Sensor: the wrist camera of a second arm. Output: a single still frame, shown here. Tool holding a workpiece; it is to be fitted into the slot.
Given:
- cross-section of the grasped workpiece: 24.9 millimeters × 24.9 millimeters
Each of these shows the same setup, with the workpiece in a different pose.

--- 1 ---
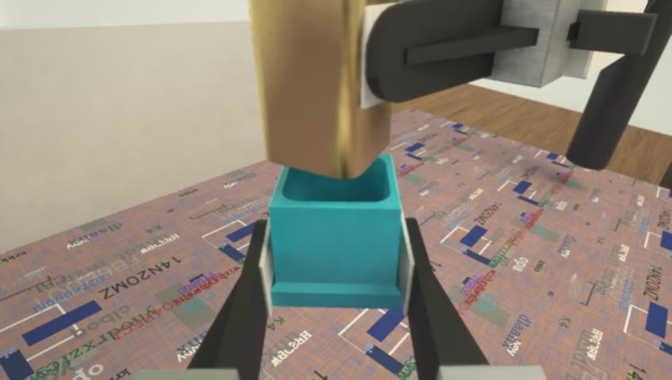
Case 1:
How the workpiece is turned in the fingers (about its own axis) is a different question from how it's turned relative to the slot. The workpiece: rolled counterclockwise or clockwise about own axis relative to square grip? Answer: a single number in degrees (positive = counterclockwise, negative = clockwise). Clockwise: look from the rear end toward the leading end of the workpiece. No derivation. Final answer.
+15.5

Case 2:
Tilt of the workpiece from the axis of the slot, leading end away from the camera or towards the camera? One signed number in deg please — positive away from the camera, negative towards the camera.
+3.5

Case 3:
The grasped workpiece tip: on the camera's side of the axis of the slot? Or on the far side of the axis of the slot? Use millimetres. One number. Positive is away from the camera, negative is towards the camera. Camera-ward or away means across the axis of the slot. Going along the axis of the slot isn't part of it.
+0.2
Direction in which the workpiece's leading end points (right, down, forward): [0.01, 0.85, 0.53]
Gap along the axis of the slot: 7.3 mm

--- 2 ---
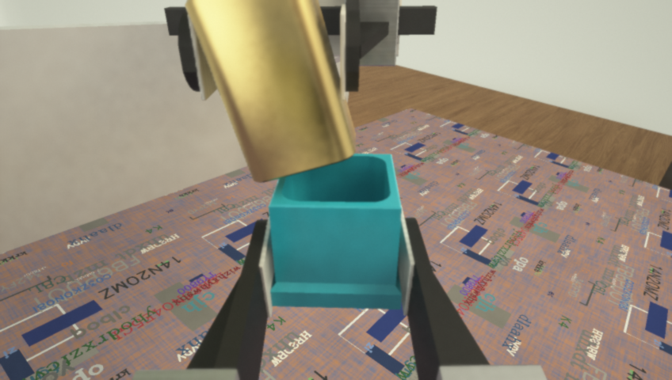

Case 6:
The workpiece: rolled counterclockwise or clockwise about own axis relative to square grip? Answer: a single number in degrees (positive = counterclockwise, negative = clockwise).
-1.0

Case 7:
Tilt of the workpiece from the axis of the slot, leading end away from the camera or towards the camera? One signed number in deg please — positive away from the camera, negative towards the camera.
-8.0

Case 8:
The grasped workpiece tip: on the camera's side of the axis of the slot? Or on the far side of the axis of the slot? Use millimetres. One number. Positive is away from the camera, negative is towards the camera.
+1.2
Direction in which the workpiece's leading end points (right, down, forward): [0.28, 0.89, 0.35]
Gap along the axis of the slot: 5.1 mm

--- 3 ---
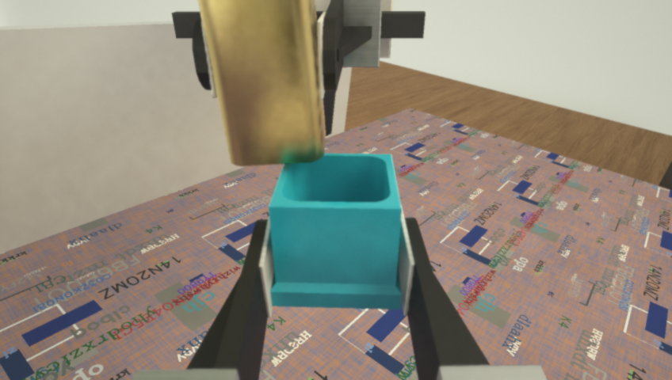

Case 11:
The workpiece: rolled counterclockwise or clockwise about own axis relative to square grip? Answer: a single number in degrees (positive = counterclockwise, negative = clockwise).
+2.6

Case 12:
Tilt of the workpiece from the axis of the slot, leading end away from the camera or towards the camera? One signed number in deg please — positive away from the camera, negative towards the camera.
-0.4

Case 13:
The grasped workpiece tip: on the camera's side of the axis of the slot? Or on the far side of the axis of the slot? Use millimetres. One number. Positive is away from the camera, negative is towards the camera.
+15.8
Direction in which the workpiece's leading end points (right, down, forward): [0.06, 0.88, 0.48]
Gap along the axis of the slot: 2.1 mm

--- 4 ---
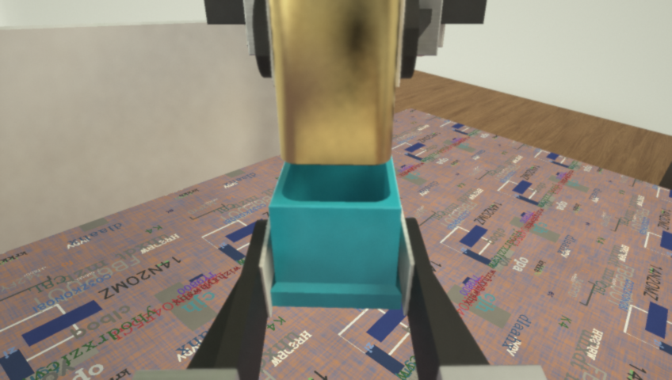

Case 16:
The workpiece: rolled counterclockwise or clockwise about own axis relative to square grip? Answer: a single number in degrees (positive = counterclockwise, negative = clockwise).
0.0

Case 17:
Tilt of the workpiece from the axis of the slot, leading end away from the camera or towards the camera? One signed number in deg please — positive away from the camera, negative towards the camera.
0.0

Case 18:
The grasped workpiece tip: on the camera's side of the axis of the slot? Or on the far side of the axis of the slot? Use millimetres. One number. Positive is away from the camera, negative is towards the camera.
0.0
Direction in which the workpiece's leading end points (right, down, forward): [0.01, 0.88, 0.48]
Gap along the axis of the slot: 8.7 mm

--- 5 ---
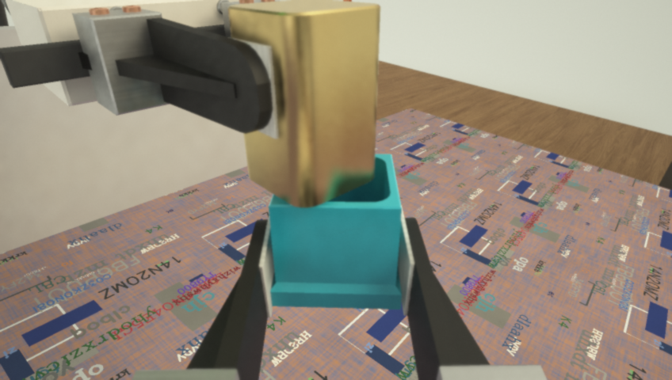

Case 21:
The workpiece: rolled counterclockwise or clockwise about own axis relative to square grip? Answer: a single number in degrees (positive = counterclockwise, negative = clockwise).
0.0

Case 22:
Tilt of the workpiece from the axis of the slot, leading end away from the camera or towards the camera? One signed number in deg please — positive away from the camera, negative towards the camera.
0.0

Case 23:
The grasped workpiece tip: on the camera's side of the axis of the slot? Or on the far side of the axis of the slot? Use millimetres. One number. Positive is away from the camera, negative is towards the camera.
-0.4
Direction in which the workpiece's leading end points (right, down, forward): [0.01, 0.88, 0.48]
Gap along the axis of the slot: 0.2 mm

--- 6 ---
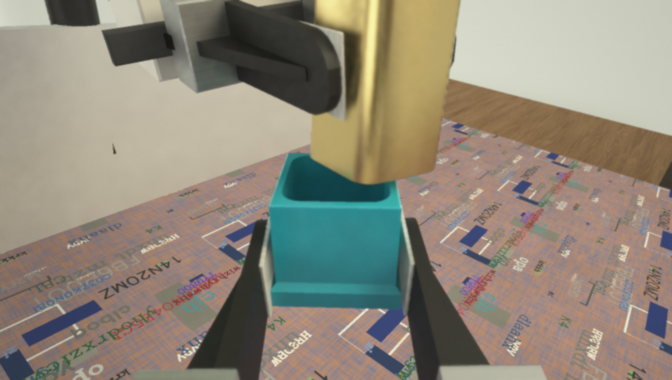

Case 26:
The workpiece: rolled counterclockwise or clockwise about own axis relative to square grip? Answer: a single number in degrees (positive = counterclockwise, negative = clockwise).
+0.4

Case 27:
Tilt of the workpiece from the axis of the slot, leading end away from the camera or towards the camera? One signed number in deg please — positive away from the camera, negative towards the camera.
-5.9

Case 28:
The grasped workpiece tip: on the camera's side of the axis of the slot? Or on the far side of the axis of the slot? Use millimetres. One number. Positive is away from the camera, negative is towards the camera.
+2.0
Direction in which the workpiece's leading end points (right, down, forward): [-0.05, 0.92, 0.39]
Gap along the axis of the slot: 2.9 mm

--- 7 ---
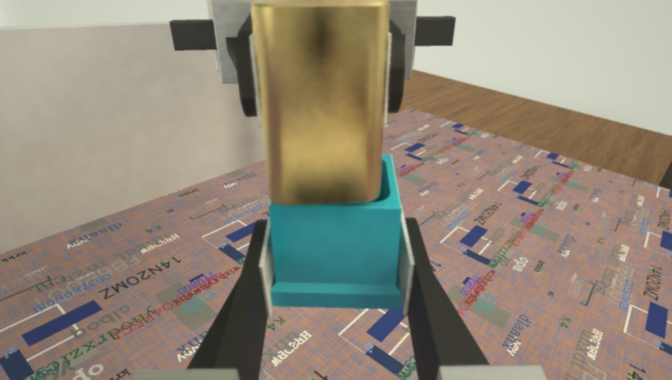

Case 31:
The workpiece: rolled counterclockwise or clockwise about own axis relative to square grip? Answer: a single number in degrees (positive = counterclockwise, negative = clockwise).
0.0

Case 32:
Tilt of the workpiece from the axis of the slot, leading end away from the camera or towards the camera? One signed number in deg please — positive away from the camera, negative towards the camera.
0.0

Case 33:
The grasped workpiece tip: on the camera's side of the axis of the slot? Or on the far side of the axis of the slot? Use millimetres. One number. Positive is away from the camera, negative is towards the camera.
-4.7
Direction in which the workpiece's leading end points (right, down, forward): [0.01, 0.88, 0.48]
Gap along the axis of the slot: 1.7 mm

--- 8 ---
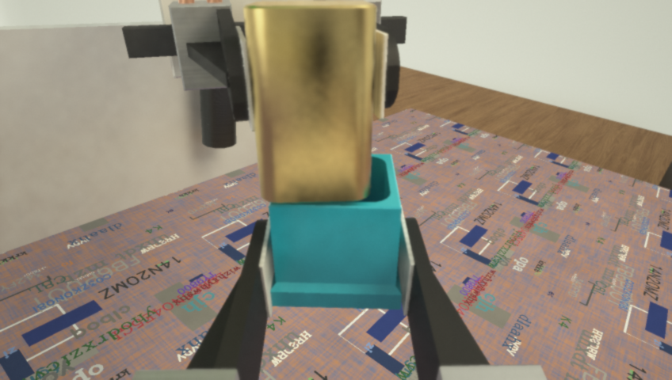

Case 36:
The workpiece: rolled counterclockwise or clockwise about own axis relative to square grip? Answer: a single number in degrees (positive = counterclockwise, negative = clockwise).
-12.2

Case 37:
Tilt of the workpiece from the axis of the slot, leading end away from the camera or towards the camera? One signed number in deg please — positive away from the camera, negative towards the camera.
-2.3

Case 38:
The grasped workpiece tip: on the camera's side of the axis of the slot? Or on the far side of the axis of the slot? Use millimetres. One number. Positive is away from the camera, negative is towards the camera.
-2.9
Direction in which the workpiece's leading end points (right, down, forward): [0.00, 0.90, 0.44]
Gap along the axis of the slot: 0.7 mm
